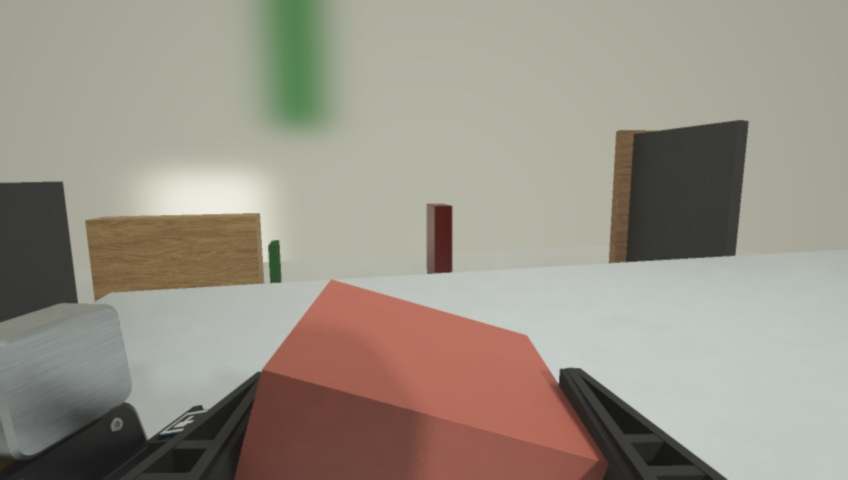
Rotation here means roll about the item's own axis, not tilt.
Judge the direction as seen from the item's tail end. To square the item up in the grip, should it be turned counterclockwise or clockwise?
Counterclockwise
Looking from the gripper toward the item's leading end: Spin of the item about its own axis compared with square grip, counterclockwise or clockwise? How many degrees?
Clockwise, 17 degrees
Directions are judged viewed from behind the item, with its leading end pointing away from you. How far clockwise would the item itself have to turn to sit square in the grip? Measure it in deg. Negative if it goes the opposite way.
-17
